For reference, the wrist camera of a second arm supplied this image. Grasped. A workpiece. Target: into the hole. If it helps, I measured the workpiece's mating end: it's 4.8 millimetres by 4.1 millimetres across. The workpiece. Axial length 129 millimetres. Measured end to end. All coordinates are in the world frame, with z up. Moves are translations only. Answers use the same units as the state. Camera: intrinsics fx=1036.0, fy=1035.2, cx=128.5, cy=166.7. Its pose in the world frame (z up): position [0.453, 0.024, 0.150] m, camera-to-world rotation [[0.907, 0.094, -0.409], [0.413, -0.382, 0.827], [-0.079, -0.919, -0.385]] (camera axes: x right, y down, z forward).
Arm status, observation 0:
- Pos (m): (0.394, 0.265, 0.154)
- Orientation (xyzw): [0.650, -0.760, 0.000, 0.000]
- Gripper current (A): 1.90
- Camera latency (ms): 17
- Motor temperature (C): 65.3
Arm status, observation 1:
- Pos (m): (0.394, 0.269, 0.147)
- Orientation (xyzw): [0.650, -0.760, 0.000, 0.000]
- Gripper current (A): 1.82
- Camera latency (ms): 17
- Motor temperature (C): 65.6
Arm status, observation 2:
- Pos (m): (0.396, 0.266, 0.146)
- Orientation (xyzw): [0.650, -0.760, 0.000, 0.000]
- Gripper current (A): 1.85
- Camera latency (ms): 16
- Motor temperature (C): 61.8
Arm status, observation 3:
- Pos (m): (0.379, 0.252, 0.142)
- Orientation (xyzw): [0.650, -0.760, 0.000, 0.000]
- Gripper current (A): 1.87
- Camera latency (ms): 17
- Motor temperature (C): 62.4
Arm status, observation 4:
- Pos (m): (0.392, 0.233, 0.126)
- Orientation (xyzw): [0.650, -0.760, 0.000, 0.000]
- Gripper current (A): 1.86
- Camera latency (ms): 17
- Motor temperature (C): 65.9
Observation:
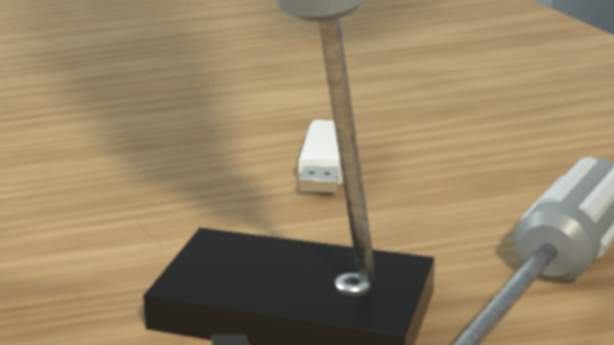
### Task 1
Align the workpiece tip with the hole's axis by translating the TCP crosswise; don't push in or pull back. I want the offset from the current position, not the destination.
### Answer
(-0.004, 0.000, 0.000)
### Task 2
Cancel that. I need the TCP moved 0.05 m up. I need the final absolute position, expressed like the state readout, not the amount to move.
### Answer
(0.392, 0.233, 0.176)
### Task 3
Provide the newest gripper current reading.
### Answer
1.86 A
